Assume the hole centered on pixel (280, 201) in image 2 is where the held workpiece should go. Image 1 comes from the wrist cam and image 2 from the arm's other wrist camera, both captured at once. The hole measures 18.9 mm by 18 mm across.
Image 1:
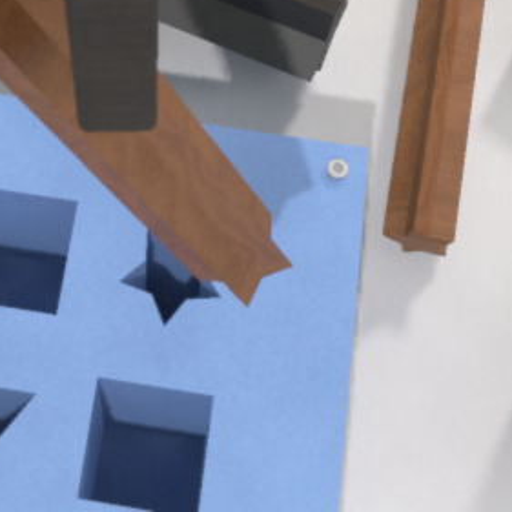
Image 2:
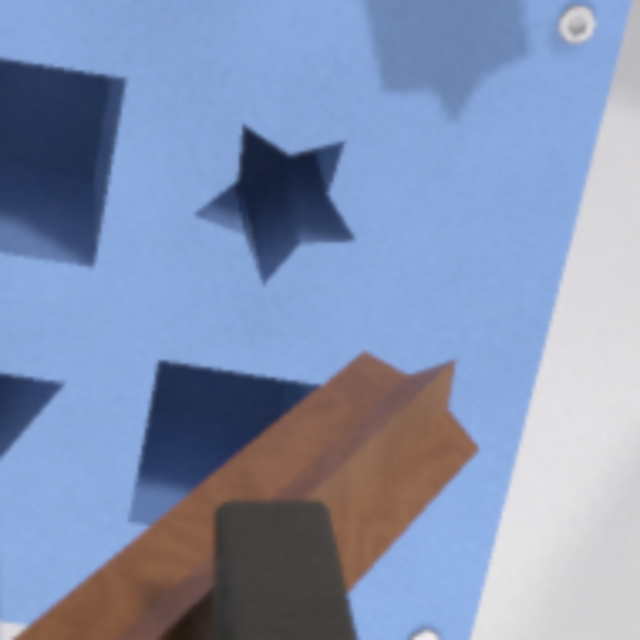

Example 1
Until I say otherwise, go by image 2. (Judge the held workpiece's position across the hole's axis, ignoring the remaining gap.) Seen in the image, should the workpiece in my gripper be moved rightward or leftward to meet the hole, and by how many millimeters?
Leftward, 7 mm

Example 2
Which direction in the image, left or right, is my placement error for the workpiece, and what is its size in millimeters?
Right, 7 mm

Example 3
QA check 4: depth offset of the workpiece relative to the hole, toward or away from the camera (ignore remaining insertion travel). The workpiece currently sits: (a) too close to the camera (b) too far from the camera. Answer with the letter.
b

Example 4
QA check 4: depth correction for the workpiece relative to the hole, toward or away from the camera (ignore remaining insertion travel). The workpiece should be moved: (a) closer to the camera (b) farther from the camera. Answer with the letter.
a

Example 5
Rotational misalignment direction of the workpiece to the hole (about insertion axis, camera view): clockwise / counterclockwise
counterclockwise

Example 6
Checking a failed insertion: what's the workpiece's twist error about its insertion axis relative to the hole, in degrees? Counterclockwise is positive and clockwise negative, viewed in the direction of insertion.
10°

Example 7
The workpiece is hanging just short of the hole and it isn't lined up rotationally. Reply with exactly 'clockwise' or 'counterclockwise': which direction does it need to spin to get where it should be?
clockwise

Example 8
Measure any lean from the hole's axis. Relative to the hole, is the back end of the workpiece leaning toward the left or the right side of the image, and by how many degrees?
Toward the left side, 19 degrees

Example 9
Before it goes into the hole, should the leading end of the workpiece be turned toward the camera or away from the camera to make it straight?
toward
